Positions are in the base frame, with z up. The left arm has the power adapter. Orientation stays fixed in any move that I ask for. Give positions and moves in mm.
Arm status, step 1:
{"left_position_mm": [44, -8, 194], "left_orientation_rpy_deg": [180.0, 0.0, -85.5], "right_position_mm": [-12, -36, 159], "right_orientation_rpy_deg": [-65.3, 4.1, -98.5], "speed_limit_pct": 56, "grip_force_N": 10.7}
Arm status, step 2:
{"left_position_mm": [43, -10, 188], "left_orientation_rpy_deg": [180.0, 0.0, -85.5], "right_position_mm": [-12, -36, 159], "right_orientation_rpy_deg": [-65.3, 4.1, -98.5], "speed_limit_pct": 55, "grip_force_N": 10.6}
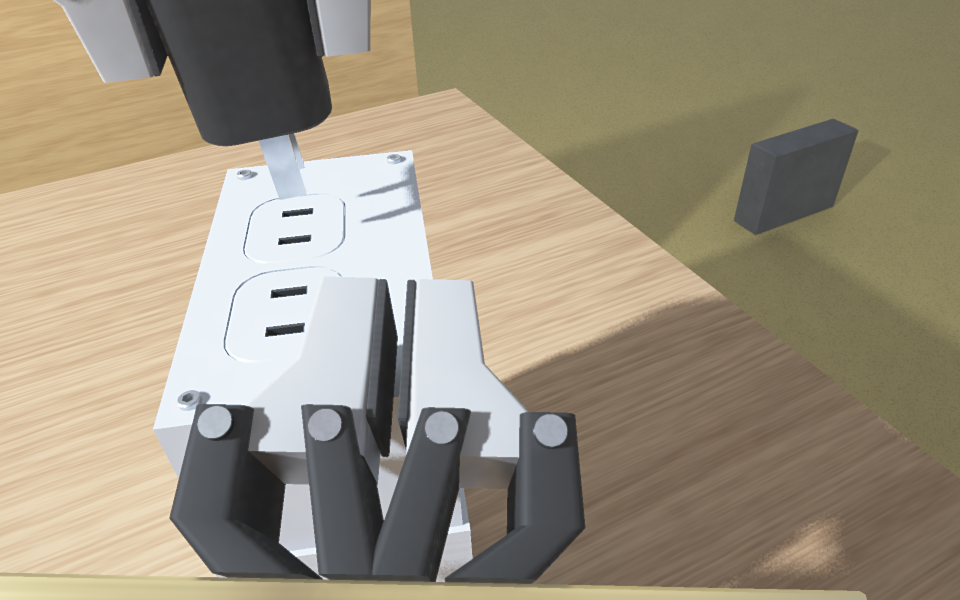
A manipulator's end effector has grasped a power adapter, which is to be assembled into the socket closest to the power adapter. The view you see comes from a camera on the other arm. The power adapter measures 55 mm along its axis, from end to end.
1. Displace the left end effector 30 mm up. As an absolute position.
[43, -10, 218]
